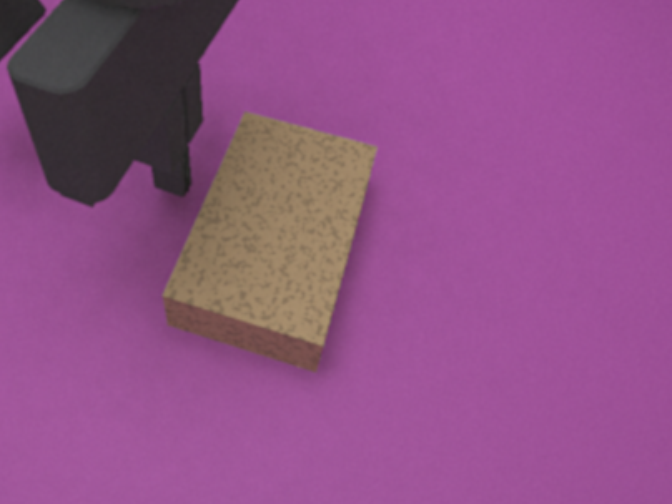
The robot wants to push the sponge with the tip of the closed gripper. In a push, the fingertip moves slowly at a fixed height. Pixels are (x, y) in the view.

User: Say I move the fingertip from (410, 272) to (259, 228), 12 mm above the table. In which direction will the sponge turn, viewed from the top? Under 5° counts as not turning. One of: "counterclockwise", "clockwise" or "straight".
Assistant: straight
